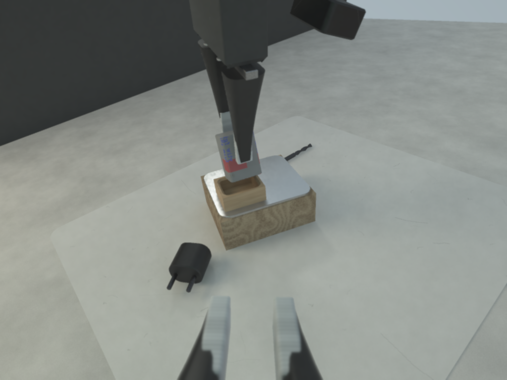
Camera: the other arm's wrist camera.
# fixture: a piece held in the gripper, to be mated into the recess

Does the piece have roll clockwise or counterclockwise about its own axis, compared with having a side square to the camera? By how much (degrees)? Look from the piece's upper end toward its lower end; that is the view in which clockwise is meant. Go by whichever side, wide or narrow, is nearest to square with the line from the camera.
14° counterclockwise

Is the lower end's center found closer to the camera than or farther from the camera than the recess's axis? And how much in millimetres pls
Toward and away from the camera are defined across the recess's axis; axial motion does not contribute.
2 mm farther

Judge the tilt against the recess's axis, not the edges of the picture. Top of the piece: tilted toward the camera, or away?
Away

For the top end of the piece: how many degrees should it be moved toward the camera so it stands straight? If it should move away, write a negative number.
+17°
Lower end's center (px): (243, 175)
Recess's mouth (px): (238, 182)
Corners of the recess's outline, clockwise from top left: (218, 180), (250, 171), (259, 185), (225, 194)
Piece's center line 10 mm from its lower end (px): (241, 166)
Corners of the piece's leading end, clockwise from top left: (225, 177), (253, 168), (262, 173), (231, 182)
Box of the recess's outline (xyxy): [218, 171, 259, 194]
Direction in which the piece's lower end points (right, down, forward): [0.20, 0.92, 0.33]
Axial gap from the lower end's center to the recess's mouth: 7 mm
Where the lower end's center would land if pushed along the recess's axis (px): (244, 180)
